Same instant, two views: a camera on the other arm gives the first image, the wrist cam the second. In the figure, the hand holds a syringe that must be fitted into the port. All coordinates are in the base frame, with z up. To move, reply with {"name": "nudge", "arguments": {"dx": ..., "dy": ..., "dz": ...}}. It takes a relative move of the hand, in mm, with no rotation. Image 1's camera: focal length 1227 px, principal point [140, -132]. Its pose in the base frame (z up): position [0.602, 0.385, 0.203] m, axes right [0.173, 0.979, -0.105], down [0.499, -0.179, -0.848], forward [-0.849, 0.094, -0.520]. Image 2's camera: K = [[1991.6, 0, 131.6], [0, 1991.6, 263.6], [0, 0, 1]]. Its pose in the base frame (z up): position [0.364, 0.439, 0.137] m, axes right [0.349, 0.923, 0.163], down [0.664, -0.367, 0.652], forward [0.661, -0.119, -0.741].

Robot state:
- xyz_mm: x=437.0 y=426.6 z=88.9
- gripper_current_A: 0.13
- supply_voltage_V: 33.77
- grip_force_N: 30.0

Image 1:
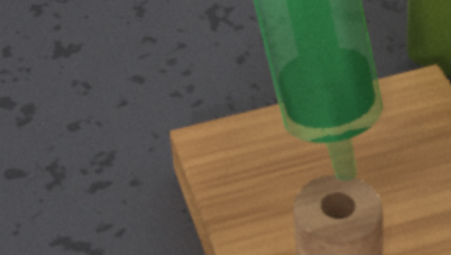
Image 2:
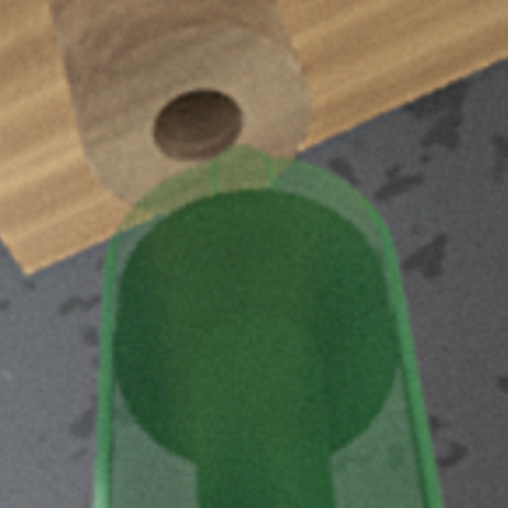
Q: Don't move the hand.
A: {"name": "nudge", "arguments": {"dx": 0.0, "dy": 0.0, "dz": 0.0}}
